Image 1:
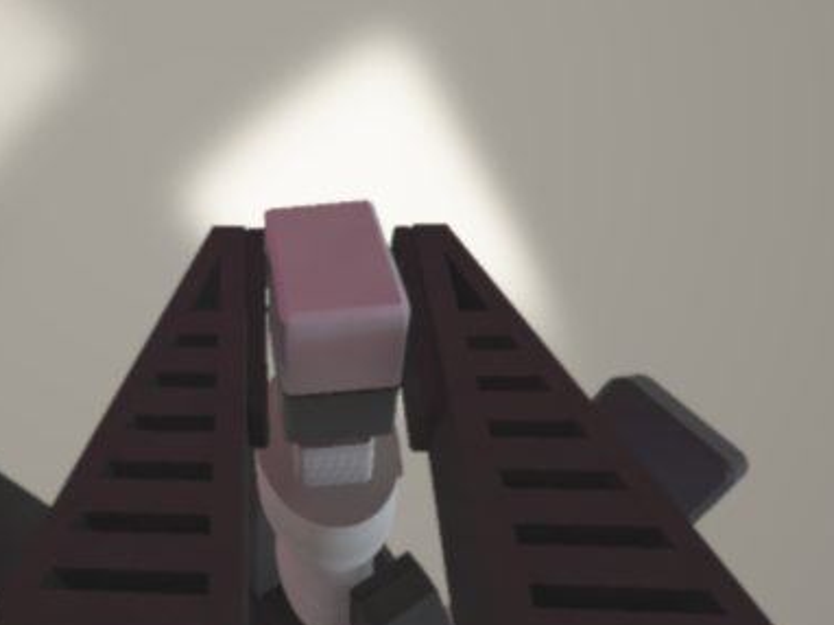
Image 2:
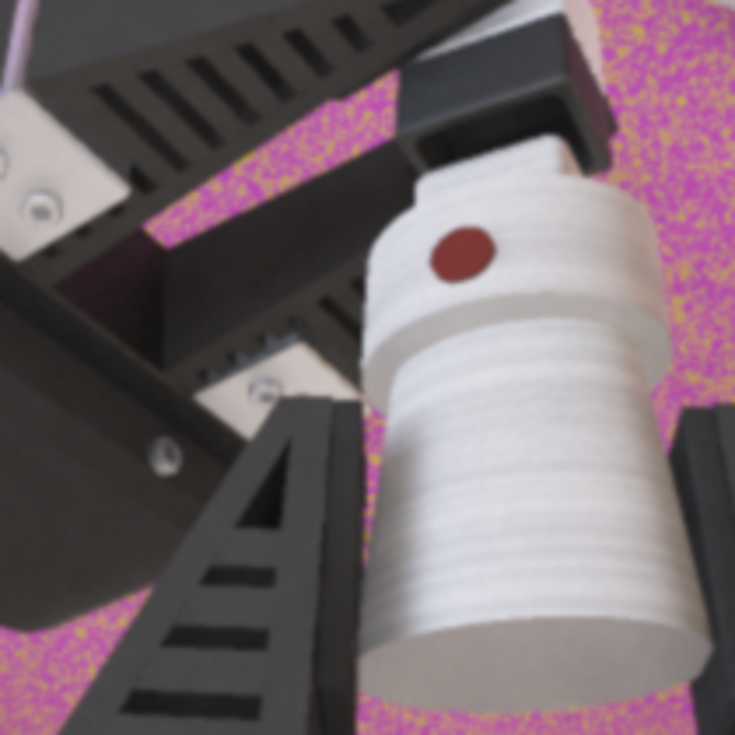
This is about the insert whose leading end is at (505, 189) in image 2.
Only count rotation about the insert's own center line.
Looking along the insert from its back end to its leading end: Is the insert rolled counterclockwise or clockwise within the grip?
Counterclockwise
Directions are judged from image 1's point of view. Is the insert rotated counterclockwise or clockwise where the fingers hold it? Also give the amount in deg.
Clockwise, 25°
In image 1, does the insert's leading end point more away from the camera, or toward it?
Toward
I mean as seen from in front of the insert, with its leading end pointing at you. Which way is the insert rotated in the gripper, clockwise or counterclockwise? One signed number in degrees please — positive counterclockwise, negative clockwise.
-25
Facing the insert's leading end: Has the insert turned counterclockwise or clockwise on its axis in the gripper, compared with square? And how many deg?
Clockwise, 25°
